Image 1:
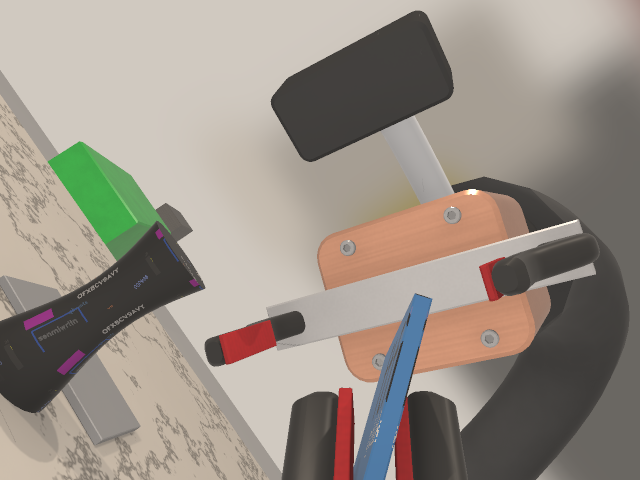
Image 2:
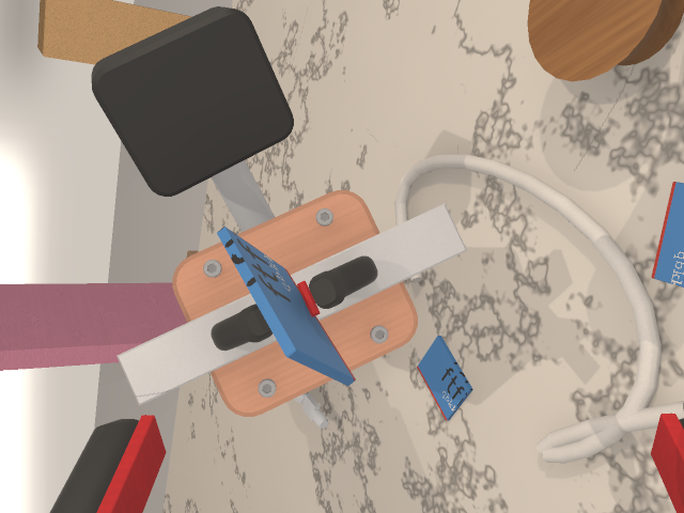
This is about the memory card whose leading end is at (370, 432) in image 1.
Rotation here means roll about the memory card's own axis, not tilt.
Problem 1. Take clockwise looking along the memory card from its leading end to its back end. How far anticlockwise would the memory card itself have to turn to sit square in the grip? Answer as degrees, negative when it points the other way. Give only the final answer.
-17.4
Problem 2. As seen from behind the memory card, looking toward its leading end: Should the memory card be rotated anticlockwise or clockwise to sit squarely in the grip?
anticlockwise
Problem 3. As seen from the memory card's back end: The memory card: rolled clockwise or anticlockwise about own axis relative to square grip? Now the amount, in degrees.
17.4° clockwise
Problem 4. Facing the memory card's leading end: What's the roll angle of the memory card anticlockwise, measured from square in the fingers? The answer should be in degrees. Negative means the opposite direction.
17.4
